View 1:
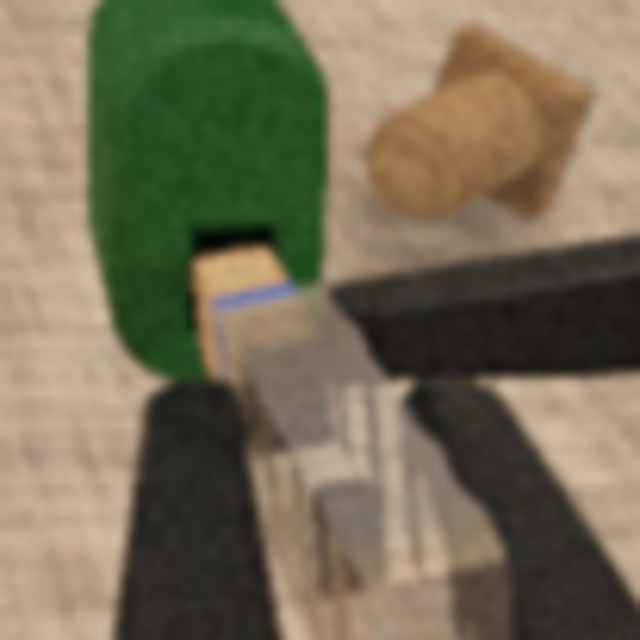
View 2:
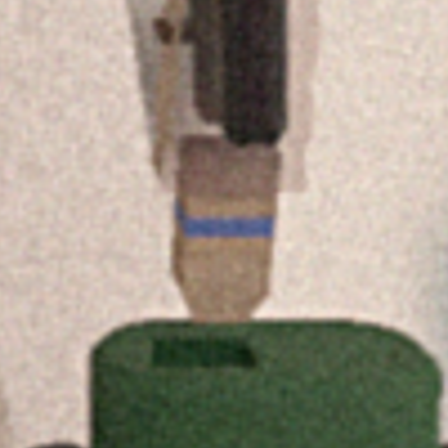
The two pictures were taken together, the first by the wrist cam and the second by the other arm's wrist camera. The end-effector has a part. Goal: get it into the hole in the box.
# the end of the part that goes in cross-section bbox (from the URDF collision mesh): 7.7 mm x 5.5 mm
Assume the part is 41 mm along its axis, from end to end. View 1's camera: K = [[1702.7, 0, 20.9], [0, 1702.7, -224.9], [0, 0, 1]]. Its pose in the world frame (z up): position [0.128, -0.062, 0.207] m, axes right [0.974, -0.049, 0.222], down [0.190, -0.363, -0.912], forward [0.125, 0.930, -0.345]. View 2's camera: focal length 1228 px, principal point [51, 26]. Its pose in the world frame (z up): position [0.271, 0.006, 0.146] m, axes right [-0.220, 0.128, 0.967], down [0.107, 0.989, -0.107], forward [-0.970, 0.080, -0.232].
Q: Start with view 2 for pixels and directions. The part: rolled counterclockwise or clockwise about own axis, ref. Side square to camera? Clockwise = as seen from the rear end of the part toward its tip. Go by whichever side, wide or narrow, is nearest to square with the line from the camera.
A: counterclockwise
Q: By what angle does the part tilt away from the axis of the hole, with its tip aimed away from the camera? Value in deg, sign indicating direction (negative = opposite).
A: 4
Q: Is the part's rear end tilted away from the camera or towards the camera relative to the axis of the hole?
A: towards
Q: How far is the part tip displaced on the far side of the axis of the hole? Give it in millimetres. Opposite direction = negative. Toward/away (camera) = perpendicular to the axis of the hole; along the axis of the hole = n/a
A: 1.5
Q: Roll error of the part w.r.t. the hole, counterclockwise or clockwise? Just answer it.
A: counterclockwise
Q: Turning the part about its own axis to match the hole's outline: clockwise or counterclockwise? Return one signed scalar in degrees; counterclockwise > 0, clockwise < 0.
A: -6
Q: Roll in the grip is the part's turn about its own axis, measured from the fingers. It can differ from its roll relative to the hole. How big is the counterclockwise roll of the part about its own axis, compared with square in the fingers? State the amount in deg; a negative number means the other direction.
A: 7
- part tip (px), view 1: [224, 283]
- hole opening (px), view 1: [234, 280]
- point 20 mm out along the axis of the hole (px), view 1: [295, 442]
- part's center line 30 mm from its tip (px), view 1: [368, 534]
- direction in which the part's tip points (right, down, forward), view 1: [-0.16, -0.19, 0.97]
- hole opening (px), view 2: [201, 350]
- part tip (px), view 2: [216, 315]
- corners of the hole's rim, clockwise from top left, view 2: [148, 337], [245, 337], [258, 365], [154, 365]
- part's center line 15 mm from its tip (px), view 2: [228, 151]
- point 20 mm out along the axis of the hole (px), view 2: [204, 125]
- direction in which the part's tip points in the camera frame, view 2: [-0.05, 0.98, 0.19]
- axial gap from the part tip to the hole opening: 2.7 mm
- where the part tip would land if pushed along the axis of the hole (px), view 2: [215, 345]
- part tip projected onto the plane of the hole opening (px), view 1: [217, 264]
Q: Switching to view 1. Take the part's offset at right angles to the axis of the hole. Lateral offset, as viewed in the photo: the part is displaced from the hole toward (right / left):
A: Left
